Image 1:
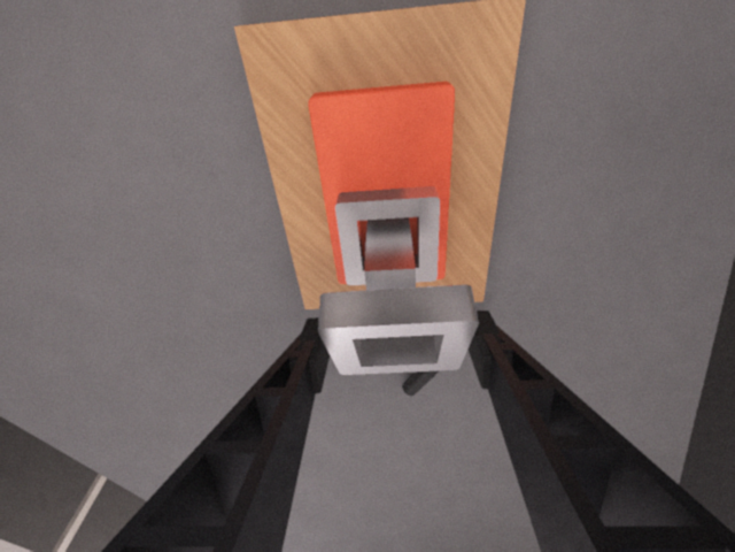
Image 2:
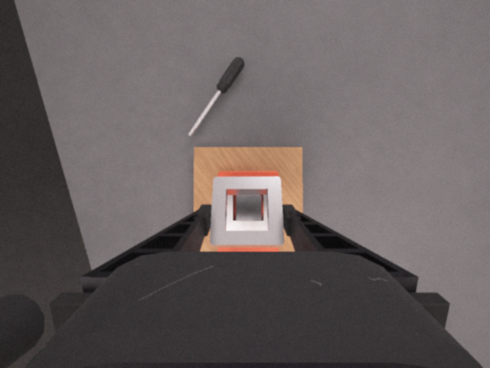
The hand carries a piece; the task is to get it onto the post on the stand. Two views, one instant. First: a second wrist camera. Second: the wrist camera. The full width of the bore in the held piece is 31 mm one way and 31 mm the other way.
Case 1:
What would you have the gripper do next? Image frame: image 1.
Tilt the piece's tail end 21.7 degrees to the near side, pivoting on its leading end. Then slide it straight on.
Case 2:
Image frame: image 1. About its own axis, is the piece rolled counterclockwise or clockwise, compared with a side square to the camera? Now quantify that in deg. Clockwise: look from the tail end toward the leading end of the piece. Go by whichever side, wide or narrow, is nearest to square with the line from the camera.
0.5 degrees clockwise
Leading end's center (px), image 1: (396, 320)
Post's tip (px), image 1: (390, 289)
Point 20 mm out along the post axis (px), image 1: (392, 321)
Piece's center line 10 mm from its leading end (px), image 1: (397, 344)
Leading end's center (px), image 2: (247, 213)
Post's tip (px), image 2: (248, 208)
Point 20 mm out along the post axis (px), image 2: (249, 210)
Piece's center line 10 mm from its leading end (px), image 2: (246, 210)
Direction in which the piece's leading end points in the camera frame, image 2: [0.02, 0.38, 0.92]
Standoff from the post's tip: 21 mm
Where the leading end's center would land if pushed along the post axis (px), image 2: (246, 211)
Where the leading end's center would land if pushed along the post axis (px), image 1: (394, 285)
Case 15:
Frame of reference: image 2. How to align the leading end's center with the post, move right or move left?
Right
